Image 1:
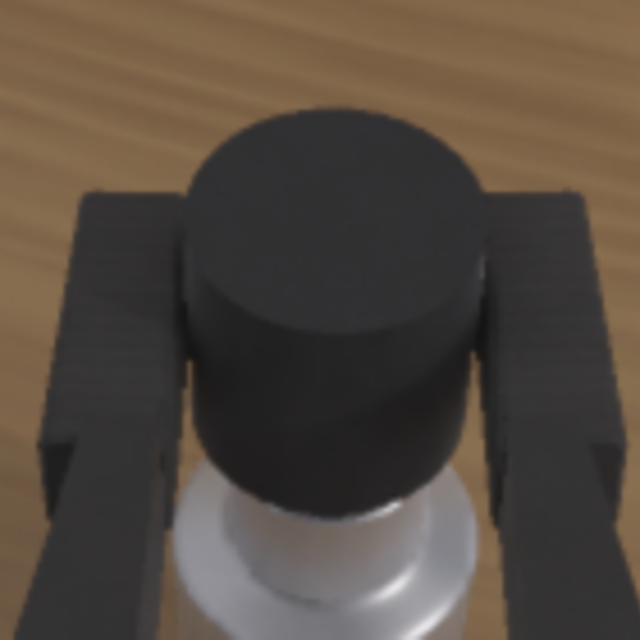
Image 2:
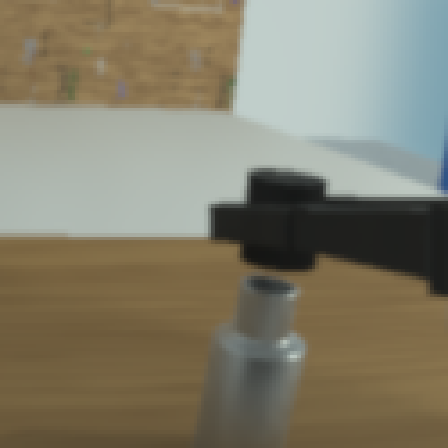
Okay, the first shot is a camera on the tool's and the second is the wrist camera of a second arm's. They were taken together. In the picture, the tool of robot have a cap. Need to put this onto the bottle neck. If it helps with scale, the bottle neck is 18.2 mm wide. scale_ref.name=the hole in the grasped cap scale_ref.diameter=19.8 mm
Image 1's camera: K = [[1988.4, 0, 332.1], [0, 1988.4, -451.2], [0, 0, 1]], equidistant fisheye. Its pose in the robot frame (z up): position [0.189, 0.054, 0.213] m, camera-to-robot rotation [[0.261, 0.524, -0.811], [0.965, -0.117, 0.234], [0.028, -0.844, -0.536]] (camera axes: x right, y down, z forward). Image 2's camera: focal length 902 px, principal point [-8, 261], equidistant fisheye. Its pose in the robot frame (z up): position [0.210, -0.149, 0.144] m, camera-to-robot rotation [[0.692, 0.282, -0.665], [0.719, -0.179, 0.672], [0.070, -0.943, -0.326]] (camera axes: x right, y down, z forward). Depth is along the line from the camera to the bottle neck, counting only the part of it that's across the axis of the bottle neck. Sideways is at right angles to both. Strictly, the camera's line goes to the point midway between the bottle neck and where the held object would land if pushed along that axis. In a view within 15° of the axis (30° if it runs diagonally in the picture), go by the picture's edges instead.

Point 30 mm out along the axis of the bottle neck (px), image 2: [286, 187]

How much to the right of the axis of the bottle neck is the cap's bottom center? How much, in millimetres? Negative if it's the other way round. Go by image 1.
-0.3
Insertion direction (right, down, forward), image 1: [-0.03, 0.84, 0.54]

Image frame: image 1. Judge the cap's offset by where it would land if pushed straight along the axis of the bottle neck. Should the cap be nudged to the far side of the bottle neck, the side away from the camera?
Yes

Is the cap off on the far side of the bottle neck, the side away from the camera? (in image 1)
No

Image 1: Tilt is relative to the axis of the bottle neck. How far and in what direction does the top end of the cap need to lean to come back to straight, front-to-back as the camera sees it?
3° toward the camera

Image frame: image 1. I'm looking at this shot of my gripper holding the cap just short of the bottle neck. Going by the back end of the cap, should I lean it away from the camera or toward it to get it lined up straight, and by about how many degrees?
Toward the camera, 3°
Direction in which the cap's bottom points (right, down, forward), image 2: [-0.04, 0.96, 0.28]
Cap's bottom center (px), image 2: [277, 261]
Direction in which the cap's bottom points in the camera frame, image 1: [-0.03, 0.87, 0.49]
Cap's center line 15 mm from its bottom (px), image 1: [333, 297]
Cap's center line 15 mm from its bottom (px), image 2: [284, 211]
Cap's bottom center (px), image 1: [328, 405]
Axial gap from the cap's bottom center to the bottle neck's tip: 8.0 mm
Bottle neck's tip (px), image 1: [330, 437]
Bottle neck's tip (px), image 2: [269, 284]
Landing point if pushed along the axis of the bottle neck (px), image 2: [273, 287]
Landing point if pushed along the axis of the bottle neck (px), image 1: [326, 454]
